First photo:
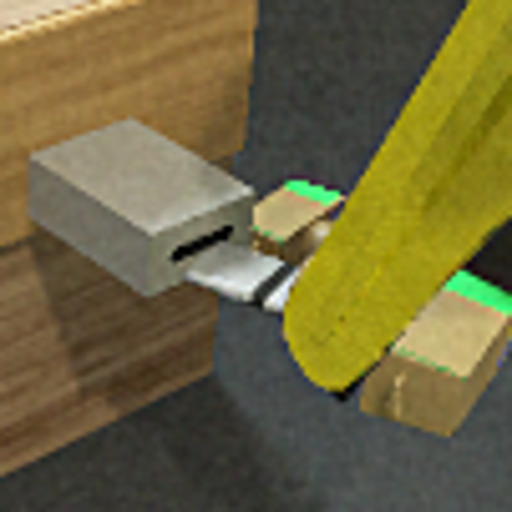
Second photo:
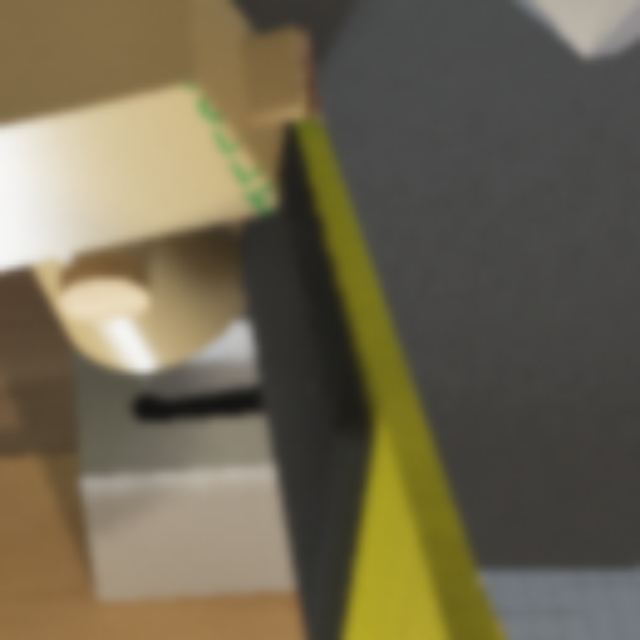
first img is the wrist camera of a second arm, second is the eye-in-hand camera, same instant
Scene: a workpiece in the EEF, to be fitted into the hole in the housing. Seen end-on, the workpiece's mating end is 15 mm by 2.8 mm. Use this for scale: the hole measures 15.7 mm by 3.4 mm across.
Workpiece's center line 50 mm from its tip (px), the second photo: [19, 106]
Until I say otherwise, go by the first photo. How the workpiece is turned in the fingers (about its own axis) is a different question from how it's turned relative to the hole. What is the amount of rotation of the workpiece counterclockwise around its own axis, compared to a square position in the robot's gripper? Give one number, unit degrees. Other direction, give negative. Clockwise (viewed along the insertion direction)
0
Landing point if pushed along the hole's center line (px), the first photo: [194, 254]
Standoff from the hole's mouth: 2.5 mm
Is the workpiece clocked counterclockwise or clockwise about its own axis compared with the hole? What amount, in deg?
Clockwise, 2°
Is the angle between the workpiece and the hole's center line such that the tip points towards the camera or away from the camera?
Towards
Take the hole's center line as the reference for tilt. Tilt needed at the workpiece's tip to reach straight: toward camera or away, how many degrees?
Away, 14°
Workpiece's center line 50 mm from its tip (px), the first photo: [456, 354]
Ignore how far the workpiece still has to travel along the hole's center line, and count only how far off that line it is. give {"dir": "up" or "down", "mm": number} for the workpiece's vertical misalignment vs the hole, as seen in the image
{"dir": "down", "mm": 2.4}
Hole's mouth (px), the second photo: [209, 403]
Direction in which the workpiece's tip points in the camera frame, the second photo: [0.39, 0.51, 0.77]
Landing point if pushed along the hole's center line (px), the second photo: [224, 387]
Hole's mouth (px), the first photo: [202, 243]
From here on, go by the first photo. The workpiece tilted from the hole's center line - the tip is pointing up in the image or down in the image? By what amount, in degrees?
Down, 13°
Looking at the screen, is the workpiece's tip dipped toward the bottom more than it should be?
Yes
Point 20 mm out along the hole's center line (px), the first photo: [278, 294]
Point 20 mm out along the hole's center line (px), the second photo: [211, 304]
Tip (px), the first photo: [203, 259]
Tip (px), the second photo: [225, 376]
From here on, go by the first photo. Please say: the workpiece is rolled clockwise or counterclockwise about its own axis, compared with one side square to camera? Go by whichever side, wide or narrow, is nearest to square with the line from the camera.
Counterclockwise
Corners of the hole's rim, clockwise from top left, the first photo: [171, 249], [232, 223], [231, 238], [170, 264]
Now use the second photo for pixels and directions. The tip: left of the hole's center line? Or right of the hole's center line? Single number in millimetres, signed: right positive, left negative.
+1.5
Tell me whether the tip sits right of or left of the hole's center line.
Right
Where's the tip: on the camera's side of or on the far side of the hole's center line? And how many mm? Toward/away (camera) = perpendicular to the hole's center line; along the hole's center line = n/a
Far side, 1.8 mm
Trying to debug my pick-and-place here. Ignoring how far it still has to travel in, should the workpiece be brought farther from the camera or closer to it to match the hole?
Closer
